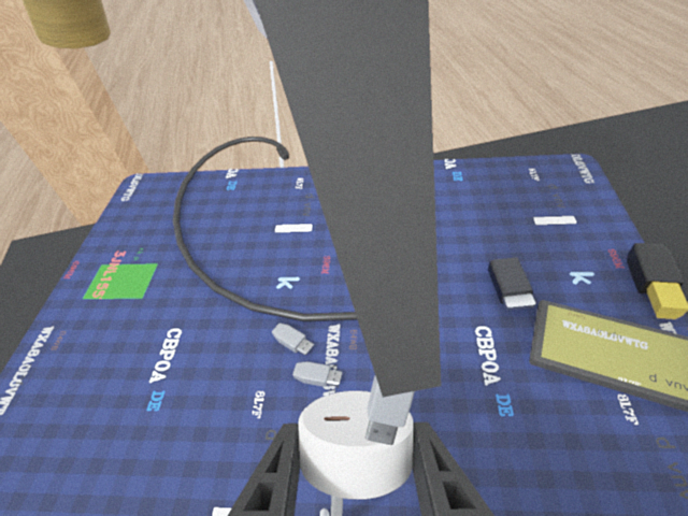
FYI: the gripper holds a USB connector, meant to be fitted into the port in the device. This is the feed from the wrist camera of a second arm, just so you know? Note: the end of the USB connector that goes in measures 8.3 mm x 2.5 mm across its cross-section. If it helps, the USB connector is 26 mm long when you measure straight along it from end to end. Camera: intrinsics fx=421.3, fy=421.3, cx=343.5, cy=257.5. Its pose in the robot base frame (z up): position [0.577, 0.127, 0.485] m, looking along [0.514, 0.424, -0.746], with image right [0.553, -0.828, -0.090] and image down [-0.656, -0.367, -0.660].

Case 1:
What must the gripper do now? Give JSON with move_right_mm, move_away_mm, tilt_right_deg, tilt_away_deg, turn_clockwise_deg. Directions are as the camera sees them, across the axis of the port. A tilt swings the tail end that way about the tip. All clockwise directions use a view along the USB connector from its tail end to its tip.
{"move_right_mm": -12.7, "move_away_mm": 22.4, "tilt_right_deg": -14, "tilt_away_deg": 0, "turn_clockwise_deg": 0}

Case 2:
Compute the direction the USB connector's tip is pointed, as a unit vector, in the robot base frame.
[-0.68, -0.11, -0.72]

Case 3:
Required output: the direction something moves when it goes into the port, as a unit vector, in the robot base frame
[-0.57, -0.31, -0.76]

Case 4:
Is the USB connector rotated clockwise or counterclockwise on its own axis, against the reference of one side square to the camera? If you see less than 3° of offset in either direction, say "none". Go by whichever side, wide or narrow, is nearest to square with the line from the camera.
Counterclockwise

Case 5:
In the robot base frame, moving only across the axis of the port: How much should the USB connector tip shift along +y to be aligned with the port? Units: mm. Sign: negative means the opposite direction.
21

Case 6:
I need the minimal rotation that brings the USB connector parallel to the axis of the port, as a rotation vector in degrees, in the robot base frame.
[-8, -6, 9]
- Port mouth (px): (336, 418)
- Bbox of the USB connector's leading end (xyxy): [364, 436, 393, 446]
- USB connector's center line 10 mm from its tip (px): (387, 408)
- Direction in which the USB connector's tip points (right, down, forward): [-0.22, 0.96, 0.14]

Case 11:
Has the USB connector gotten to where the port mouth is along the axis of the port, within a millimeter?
No
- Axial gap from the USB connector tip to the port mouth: 6 mm
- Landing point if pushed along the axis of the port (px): (379, 460)
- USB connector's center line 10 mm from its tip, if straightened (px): (379, 407)
